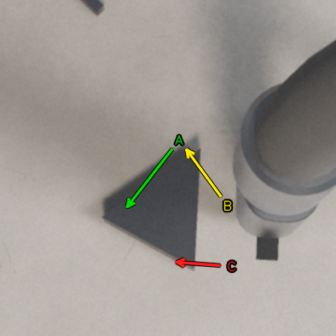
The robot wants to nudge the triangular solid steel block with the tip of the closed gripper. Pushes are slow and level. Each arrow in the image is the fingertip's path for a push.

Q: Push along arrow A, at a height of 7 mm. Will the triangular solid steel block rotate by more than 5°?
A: Yes.
